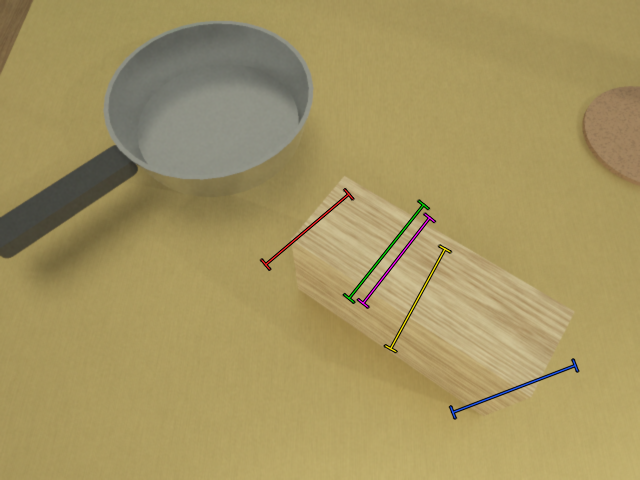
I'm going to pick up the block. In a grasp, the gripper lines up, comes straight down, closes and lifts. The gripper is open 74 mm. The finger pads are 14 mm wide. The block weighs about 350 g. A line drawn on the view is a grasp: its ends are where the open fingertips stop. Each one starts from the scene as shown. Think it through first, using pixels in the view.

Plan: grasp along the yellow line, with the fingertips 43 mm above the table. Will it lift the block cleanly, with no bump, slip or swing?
Open fingertips: (390, 348) and (445, 249)
Way in: clear.
The fingers overlap it by 34 mm from their tips.
Width at the pads: 53 mm
Once gripped, the pads press on it about 5° from head-on.
Weight: about 350 g
Center of mass: (415, 298), 2 mm horizontally from the middle of where it's gripped
The pads can hold that.
Answer: Yes.

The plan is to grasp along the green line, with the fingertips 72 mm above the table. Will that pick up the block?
Open fingertips: (349, 298) and (423, 204)
Way in: clear.
The fingers overlap it by 5 mm from their tips.
Width at the pads: 52 mm
Once gripped, the pads press on it head-on.
Weight: about 350 g
Center of mass: (415, 298), 26 mm horizontally from the middle of where it's gripped
The pads can hold that.
Answer: Yes
